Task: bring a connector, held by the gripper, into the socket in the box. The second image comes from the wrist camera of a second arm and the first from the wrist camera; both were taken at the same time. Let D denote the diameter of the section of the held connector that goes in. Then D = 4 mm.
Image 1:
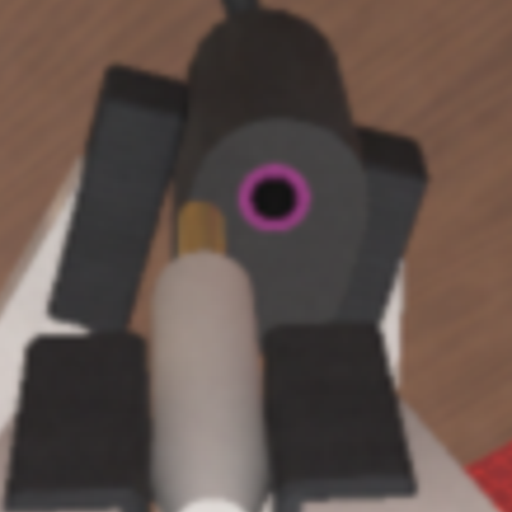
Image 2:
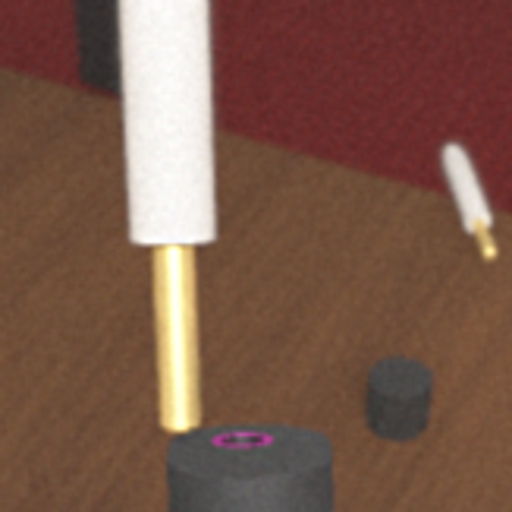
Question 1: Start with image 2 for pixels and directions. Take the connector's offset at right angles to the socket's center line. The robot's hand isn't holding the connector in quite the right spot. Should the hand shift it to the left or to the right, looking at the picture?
It should shift it to the right.

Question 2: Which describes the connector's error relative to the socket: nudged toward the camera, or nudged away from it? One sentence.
It's nudged toward the camera.
